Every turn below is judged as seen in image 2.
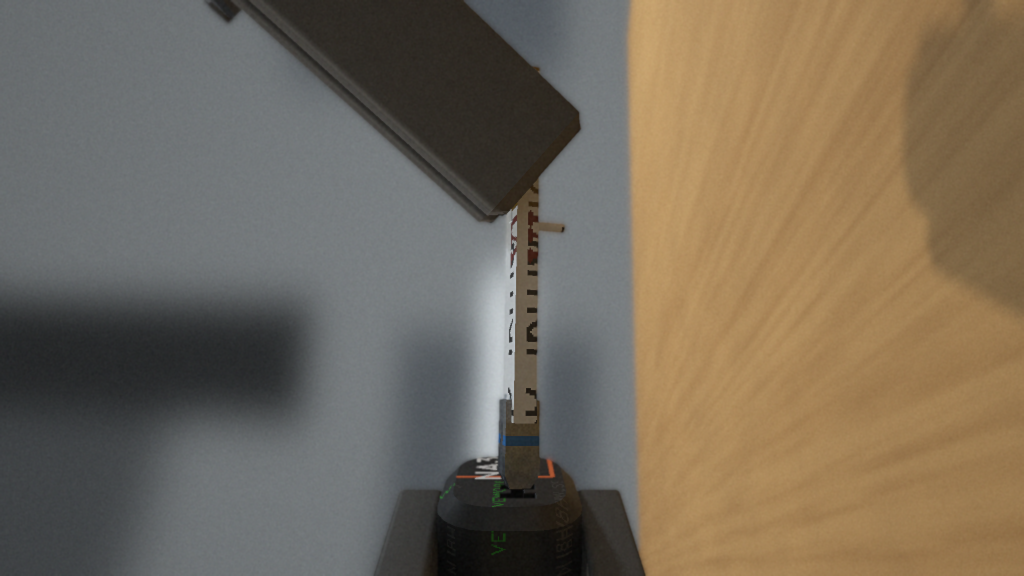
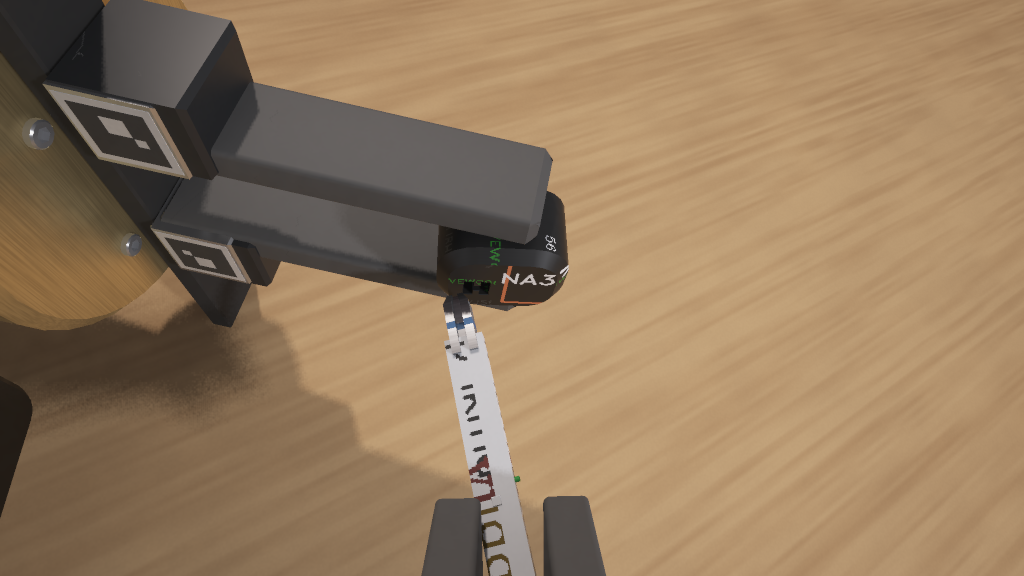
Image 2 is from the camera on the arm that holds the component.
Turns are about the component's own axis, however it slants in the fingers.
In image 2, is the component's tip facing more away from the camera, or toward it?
away
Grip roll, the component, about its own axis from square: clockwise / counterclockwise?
counterclockwise
